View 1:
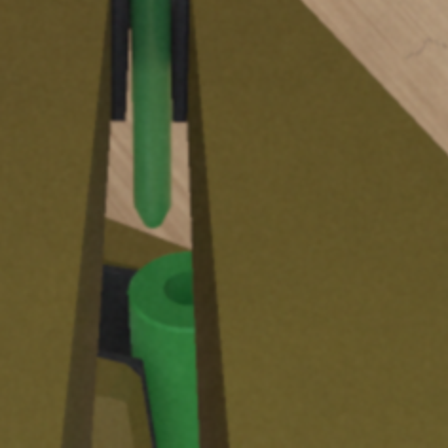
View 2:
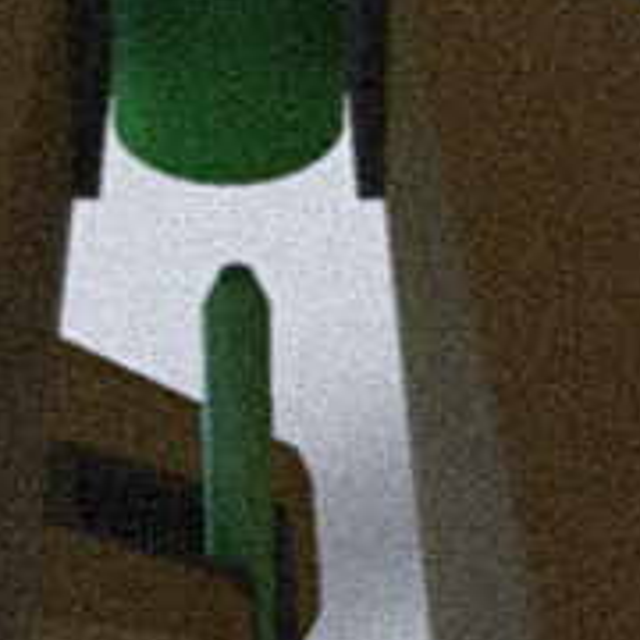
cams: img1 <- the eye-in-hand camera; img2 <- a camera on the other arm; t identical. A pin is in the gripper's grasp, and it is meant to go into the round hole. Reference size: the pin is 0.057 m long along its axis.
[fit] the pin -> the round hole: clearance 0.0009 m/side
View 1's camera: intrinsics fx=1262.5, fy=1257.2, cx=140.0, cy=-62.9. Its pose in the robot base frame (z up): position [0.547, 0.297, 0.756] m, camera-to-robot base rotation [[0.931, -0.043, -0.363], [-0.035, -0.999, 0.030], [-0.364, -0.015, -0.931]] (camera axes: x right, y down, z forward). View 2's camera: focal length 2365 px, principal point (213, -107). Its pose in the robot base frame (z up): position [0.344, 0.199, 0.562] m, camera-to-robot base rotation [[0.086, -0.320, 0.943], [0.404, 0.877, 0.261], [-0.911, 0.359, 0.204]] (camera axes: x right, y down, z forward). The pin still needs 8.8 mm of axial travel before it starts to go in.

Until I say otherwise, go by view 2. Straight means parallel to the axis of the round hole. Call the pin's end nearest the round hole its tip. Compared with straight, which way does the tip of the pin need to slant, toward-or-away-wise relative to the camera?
Away from the camera
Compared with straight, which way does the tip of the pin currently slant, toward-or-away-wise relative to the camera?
Toward the camera
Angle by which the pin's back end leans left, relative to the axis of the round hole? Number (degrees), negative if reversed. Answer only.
-0.7
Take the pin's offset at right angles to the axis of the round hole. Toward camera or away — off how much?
5.0 mm toward the camera.
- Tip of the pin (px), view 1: (152, 222)
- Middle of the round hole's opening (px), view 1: (189, 288)
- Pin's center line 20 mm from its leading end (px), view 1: (151, 89)
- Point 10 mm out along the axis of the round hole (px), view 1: (187, 225)
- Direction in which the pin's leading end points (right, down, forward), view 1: [0.01, 0.91, 0.41]
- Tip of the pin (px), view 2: (236, 273)
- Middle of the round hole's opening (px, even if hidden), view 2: (228, 124)
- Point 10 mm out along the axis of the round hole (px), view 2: (228, 244)
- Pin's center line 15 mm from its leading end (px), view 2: (238, 441)
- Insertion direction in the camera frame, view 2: [0.00, -0.89, -0.46]
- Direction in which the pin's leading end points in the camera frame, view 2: [-0.02, -0.88, -0.48]
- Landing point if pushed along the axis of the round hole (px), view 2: (236, 164)
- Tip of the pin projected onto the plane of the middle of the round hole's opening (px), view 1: (155, 277)
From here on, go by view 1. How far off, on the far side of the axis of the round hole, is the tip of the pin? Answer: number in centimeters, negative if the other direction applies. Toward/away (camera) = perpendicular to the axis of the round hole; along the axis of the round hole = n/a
+0.24
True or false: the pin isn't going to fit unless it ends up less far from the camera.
True
